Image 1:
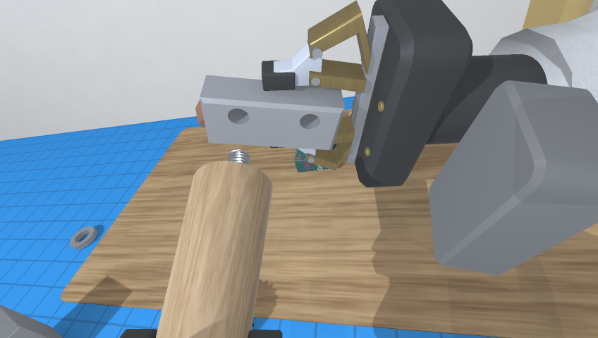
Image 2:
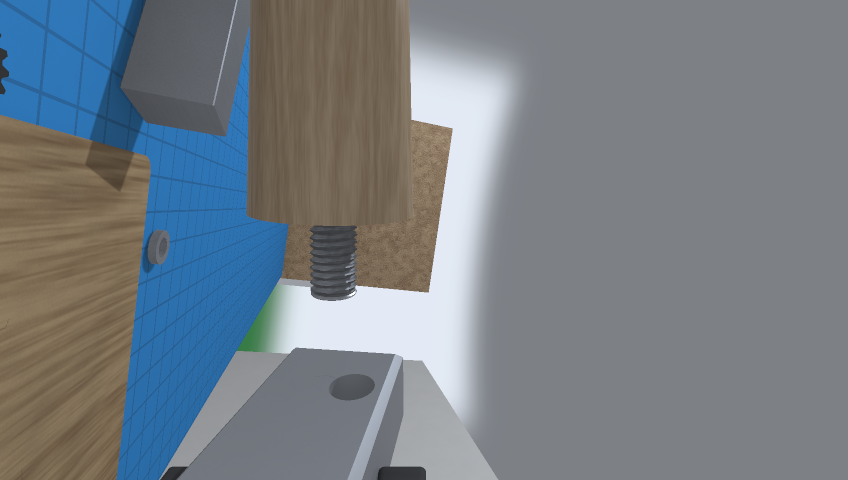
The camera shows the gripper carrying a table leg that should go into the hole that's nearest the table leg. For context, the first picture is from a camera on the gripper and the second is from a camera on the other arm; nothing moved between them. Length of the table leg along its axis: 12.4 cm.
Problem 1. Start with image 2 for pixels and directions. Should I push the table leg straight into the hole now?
No. Tilt the table leg's rear end 2° to the left, pivoting on its tip. Shift the table leg 3.1 mm to the right and 1.9 mm further from the camera. Then guide it straight in.
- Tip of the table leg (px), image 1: [239, 155]
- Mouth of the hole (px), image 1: [238, 116]
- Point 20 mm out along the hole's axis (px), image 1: [234, 145]
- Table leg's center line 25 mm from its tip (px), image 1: [230, 201]
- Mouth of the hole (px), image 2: [351, 386]
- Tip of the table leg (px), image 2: [333, 293]
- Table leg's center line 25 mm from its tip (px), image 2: [333, 177]
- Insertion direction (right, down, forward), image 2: [0.00, 0.97, 0.22]
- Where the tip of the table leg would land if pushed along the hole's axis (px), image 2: [338, 392]
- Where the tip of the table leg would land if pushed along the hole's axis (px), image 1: [244, 120]

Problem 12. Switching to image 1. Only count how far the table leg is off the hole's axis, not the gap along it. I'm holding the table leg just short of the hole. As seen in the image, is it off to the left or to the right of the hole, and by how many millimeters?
To the right, 3.1 mm

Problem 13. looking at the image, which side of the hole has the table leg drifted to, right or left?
right
